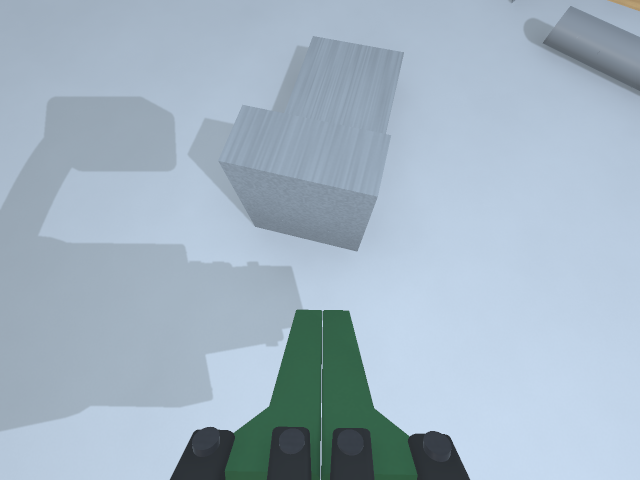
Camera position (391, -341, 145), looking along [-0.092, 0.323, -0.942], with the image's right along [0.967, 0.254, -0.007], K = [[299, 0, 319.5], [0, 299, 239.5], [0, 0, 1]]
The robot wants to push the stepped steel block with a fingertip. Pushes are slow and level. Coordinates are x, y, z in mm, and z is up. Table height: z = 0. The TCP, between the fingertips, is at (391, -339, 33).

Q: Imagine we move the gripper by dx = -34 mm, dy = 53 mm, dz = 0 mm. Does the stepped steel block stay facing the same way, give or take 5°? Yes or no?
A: No

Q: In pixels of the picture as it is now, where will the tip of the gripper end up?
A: (275, 190)

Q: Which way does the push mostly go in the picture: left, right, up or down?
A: up
